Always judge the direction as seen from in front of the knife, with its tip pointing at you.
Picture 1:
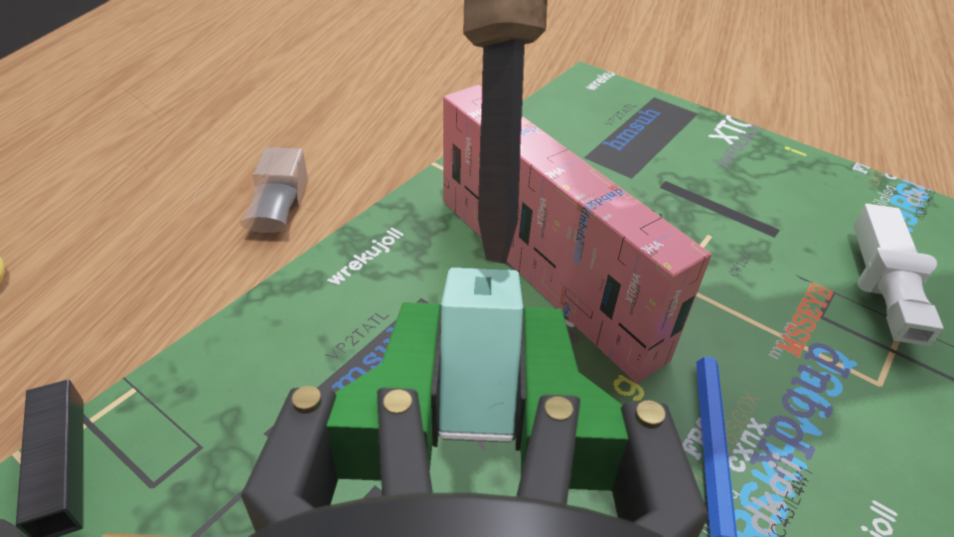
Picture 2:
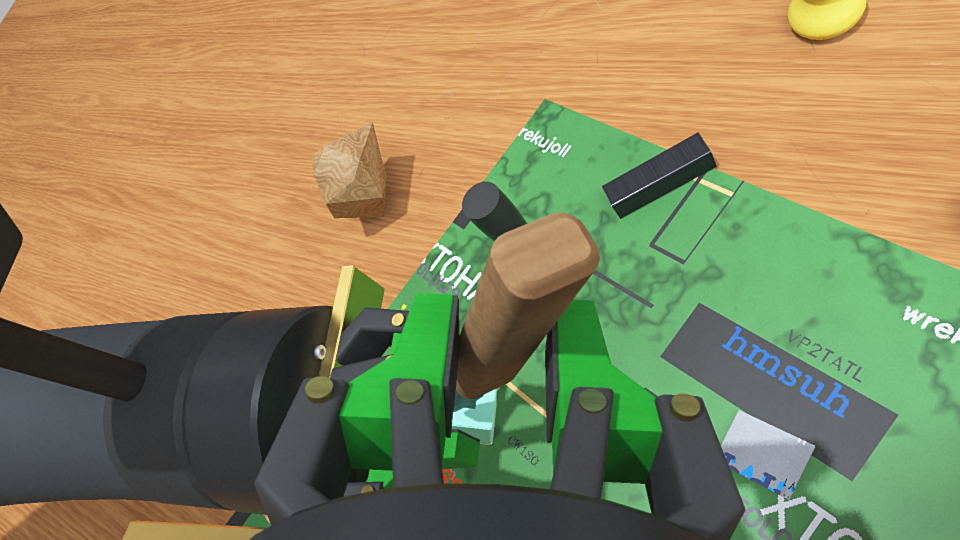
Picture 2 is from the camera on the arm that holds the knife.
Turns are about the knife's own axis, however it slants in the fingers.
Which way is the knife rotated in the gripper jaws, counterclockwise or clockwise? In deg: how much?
30° clockwise
